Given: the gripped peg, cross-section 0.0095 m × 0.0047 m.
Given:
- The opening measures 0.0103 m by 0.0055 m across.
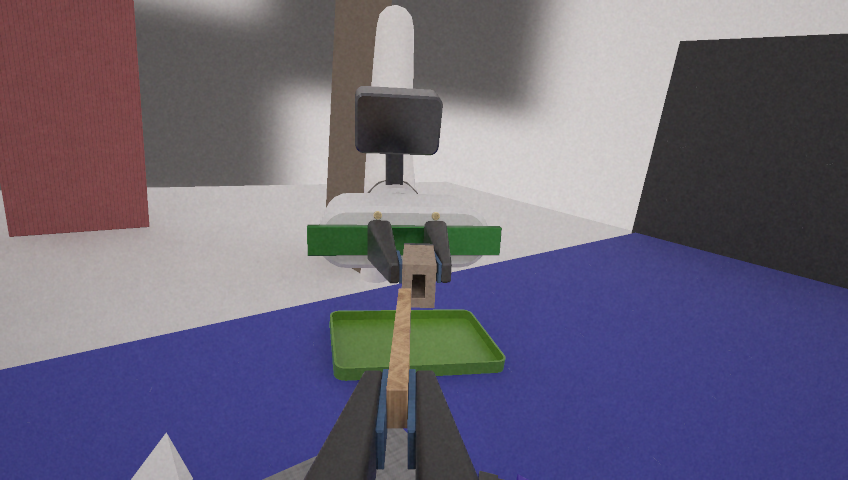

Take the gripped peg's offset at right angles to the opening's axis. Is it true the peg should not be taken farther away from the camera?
Yes
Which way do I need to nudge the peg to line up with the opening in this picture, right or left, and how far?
Right, 5.5 mm
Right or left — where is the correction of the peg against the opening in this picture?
Right
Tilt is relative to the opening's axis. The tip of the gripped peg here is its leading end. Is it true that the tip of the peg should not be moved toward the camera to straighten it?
No
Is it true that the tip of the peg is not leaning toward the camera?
Yes
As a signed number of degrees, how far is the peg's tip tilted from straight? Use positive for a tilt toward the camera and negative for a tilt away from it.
-4°
